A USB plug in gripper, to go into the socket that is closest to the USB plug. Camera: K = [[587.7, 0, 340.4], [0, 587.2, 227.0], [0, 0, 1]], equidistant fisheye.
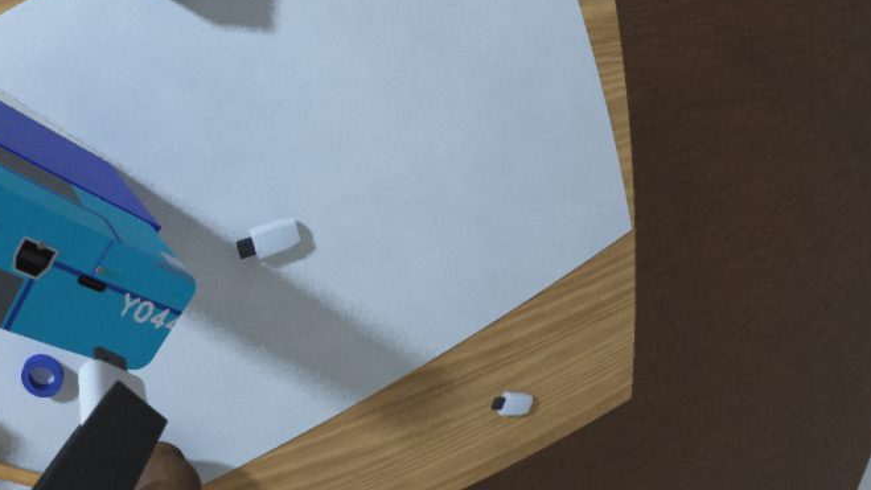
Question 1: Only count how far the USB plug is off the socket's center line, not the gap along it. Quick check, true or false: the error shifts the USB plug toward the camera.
False

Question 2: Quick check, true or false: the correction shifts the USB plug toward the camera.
True

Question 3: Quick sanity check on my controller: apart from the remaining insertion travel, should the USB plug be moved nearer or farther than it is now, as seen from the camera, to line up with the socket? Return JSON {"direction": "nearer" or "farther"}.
{"direction": "nearer"}

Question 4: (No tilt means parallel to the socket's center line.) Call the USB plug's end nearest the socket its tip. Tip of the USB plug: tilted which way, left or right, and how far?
16° to the right

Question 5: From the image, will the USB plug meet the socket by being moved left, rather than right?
No

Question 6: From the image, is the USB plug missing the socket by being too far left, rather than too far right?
Yes

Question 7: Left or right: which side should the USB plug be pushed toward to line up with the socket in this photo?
right
